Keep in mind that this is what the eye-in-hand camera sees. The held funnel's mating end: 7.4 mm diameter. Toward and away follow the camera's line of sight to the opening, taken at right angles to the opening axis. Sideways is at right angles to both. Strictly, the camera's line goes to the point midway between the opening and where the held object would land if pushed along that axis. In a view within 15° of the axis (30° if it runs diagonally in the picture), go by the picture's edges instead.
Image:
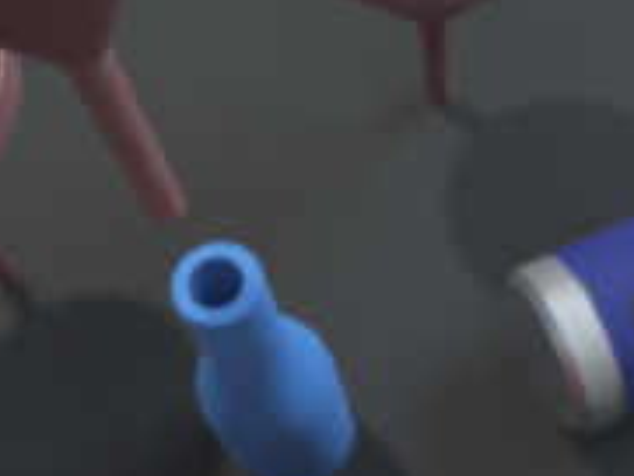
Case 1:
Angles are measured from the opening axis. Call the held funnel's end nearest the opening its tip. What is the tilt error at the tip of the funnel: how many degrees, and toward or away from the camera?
15° toward the camera

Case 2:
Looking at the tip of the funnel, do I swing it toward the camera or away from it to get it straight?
Away

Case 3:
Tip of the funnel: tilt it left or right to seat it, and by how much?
Left by 2°

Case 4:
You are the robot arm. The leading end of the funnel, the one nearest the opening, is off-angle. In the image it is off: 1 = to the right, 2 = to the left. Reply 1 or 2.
1

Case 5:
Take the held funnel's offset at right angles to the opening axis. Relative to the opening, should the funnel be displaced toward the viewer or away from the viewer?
Toward the viewer

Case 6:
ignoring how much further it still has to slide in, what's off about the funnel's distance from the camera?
it's too far

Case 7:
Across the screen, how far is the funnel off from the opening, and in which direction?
1.6 mm to the left

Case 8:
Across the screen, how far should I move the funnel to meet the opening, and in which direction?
1.6 mm to the right
